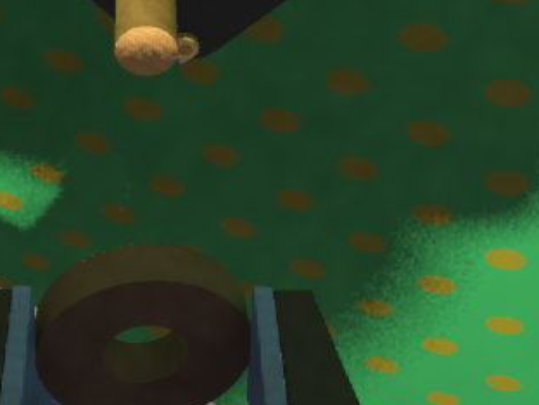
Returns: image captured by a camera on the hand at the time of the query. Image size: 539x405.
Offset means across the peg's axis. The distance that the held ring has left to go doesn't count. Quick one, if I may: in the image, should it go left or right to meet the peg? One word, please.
right
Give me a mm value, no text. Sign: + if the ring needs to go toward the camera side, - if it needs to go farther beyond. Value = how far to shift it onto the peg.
5.7
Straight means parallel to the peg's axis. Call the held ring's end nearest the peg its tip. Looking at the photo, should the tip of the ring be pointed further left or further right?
It should be pointed further right.
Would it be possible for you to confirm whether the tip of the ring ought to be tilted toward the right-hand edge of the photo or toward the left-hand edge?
It ought to be tilted toward the right-hand edge.
